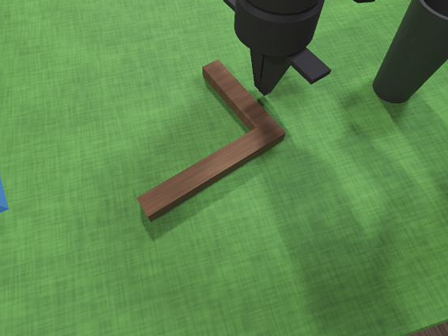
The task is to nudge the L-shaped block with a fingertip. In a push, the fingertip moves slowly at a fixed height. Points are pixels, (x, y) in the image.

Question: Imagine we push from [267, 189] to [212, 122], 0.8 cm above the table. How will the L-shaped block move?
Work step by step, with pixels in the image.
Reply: In the image, it goes mostly up.
The center of mass is at [223, 137].
The push's line passes through the center of mass.
Pushing up, through the center of mass, slides it with almost no turn.
Answer: It slides along with almost no turn.
